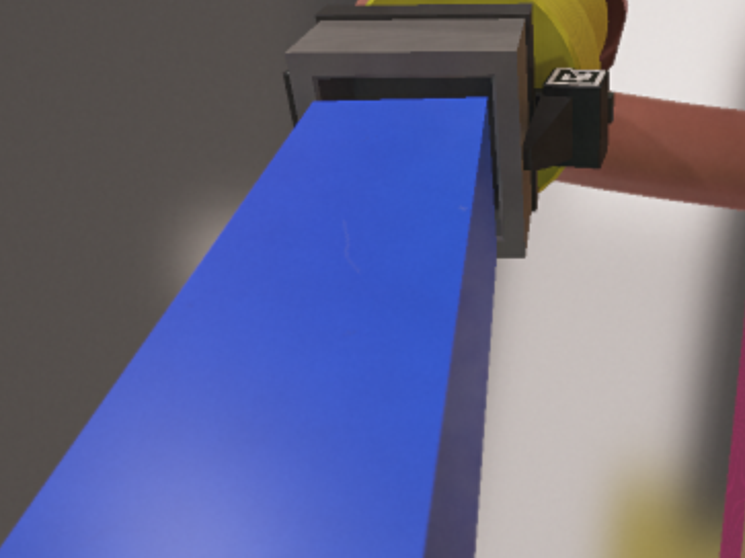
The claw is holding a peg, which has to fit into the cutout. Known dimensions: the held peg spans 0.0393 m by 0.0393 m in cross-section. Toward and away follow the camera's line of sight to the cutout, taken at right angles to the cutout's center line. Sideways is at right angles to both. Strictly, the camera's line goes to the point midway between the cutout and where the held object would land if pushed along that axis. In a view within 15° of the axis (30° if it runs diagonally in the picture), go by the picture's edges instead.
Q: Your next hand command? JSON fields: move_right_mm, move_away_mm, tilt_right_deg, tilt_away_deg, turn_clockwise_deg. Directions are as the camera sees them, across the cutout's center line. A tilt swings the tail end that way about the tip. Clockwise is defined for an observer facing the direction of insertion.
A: {"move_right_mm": -1.1, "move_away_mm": 5.0, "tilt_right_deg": -3, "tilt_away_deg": 2, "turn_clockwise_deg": 0}
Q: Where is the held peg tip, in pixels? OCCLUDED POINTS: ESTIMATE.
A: (410, 181)
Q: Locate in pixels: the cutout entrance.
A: (413, 162)
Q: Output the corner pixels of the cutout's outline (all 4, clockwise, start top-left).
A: (316, 79), (491, 78), (501, 237), (344, 237)
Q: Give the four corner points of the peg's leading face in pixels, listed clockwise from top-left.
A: (313, 101), (487, 97), (497, 252), (341, 256)
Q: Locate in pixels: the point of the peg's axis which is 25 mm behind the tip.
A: (396, 226)
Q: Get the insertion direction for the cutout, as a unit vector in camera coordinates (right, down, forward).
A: [0.02, -0.56, 0.83]
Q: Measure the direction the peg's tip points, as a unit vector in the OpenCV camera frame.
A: [-0.03, -0.56, 0.83]
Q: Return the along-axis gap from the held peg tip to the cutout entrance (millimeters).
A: 21.5 mm
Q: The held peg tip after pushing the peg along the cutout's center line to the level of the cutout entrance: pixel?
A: (424, 148)
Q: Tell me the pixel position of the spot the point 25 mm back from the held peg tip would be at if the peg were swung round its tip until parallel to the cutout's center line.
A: (390, 227)
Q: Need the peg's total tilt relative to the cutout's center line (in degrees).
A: 3°
